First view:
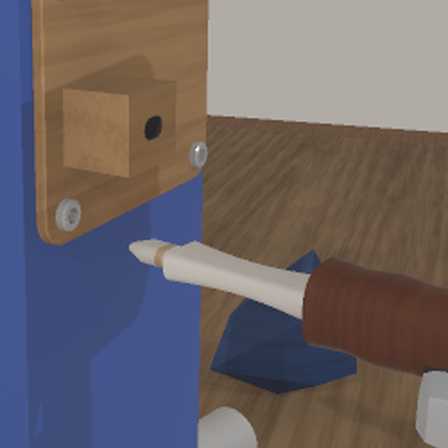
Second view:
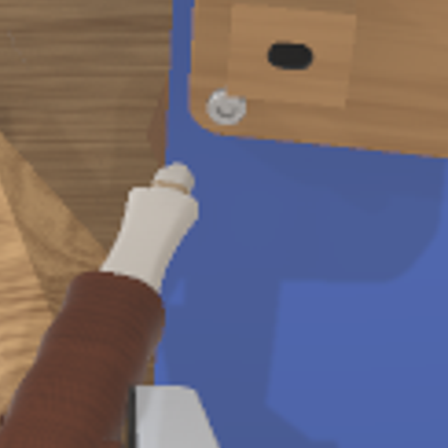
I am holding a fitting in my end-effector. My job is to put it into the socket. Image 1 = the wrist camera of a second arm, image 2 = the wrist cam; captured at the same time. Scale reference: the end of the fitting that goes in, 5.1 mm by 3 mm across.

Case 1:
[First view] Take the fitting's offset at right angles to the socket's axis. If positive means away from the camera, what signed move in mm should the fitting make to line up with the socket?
+7.1 mm
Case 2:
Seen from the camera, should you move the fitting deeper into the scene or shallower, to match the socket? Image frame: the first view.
Deeper
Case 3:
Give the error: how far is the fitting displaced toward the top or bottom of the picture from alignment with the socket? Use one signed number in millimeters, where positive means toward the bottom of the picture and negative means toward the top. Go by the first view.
+19.3 mm
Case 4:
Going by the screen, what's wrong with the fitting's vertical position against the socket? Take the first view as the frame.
It's low
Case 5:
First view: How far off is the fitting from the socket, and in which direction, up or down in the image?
19.3 mm down
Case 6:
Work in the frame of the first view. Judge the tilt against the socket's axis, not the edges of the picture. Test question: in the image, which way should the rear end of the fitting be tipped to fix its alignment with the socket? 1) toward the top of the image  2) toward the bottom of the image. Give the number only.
1
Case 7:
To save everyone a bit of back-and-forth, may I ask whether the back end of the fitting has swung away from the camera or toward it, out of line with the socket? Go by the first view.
Toward
